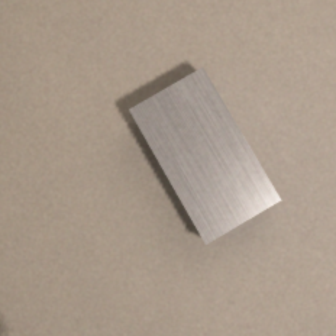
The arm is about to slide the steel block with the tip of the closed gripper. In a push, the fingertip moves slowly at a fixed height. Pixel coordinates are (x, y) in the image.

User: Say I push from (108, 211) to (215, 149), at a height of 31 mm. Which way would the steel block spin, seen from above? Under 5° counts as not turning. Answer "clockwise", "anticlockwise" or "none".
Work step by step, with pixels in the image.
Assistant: In the image, it goes mostly right.
The center of mass is at (205, 155).
The push's line passes through the center of mass.
Pushing right, through the center of mass, slides it with almost no turn.
Answer: none
